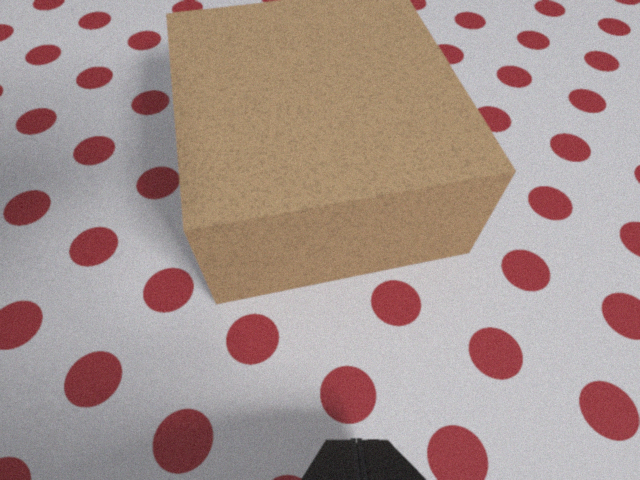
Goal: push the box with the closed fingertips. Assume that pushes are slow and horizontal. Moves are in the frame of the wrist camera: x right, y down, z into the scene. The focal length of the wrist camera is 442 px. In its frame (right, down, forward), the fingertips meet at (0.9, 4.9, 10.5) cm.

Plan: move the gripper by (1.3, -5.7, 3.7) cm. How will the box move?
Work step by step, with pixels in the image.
The push goes from (355, 447) to (387, 216).
In the image, it goes mostly up.
The center of mass is at (316, 132). Projected to the push's height, it's at (316, 153).
The push's line passes right of the center of mass.
Pushing up, right of the center of mass, turns it counterclockwise.
Answer: It slides, and turns counterclockwise by about 10° (seen from above).

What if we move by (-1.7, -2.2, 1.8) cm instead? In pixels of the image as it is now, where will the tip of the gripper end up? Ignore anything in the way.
(290, 339)

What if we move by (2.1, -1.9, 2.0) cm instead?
(424, 348)

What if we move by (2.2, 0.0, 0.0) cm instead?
(446, 447)

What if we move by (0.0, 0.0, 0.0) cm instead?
(355, 448)
